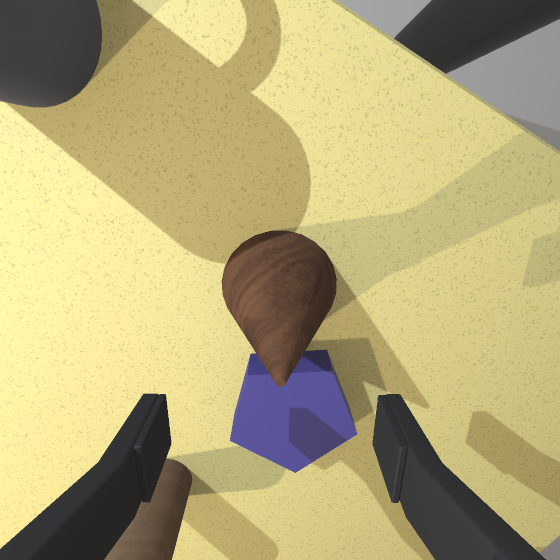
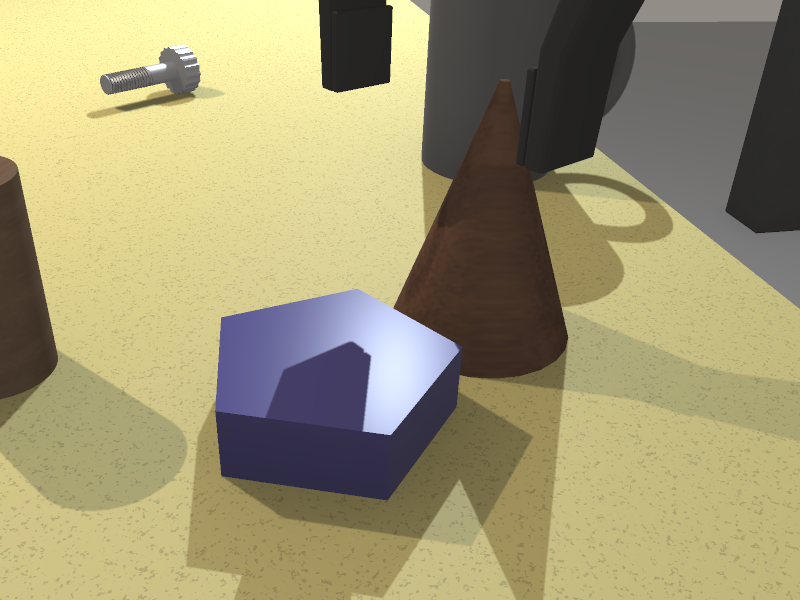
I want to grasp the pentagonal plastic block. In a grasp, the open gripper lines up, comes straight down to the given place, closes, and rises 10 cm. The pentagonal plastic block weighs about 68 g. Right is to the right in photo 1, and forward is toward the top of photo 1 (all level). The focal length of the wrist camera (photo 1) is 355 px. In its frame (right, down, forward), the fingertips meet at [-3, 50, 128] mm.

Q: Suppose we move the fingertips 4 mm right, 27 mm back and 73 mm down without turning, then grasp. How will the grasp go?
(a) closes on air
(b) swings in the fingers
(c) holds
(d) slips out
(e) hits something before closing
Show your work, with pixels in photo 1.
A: Open fingertips: [217, 369] and [345, 369]
Their height above the table: 5 mm
Way in: clear.
The fingers overlap it by 16 mm from their tips.
Width at the pads: 56 mm
Once gripped, the pads press on it about 20° from head-on.
Weight: about 68 g
Center of mass: [291, 407], 24 mm horizontally from the middle of where it's gripped
The pads can hold that.
Answer: c
